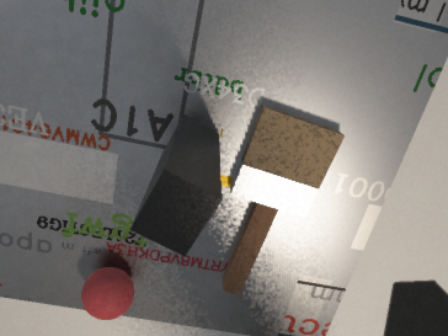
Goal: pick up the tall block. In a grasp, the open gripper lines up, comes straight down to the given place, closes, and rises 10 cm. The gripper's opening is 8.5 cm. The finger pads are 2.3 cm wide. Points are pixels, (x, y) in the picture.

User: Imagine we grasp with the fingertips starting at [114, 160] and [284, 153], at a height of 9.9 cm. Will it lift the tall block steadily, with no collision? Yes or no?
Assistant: No
